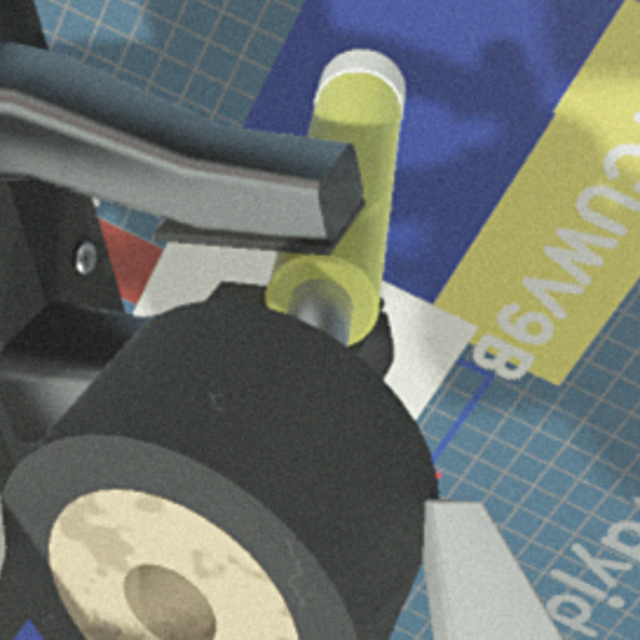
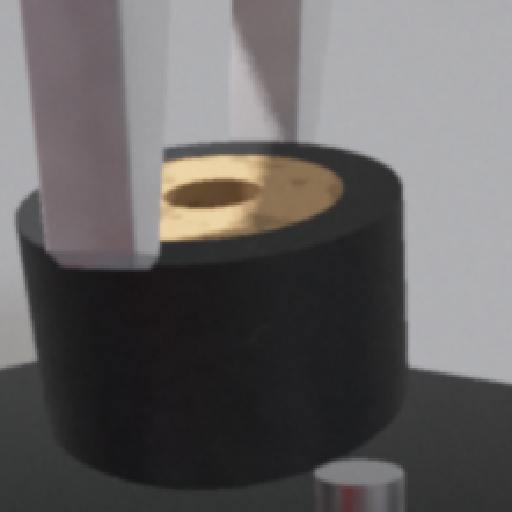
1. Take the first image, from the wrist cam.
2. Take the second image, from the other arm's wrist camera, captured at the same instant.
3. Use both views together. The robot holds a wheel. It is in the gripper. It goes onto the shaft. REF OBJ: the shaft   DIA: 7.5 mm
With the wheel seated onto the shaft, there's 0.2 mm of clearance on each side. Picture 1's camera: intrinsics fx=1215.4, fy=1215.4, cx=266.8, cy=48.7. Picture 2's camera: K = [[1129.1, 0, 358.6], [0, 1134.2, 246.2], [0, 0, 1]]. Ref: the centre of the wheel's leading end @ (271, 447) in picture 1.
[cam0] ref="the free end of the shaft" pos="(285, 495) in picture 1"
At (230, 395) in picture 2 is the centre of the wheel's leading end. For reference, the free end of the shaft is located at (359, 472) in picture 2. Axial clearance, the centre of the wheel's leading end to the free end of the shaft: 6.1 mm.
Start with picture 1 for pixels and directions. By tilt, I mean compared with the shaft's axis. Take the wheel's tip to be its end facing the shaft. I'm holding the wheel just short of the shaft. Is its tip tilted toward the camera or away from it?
Toward the camera.

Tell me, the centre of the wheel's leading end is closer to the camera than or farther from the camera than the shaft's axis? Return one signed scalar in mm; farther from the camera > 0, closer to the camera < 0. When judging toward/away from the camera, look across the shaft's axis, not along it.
-11

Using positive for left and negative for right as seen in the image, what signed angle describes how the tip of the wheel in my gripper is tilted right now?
-16°
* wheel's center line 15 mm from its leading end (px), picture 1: (188, 576)
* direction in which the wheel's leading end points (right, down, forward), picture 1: [0.42, -0.38, 0.83]
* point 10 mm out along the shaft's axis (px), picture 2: (359, 354)
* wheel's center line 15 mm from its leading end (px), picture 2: (215, 229)
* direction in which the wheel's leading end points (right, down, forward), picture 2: [0.04, 0.93, 0.36]
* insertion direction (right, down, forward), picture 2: [0.00, 1.00, 0.09]
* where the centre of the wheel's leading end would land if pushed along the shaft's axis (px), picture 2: (231, 466)
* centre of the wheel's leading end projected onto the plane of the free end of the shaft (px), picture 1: (281, 400)
